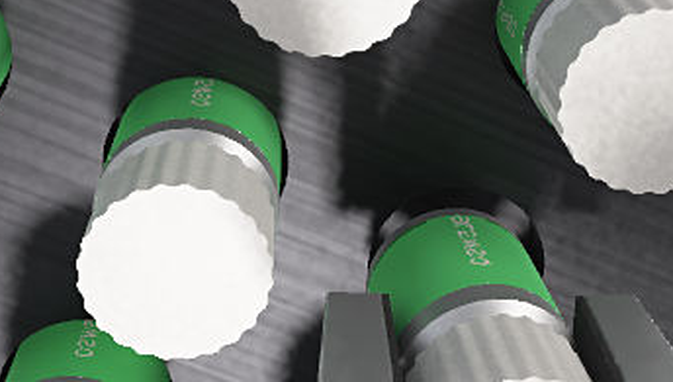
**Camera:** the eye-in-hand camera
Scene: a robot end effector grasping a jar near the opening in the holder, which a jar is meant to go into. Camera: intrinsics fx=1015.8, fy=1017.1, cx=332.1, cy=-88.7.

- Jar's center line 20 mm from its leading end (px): x=478, y=362
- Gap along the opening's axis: 3.0 mm
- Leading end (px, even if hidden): x=445, y=277
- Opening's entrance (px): x=456, y=268
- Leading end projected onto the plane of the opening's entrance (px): x=442, y=265
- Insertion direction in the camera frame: [-0.04, -0.23, 0.97]
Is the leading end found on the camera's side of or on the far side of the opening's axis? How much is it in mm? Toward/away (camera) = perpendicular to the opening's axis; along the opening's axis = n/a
Camera's side, 1.0 mm
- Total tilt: 4°
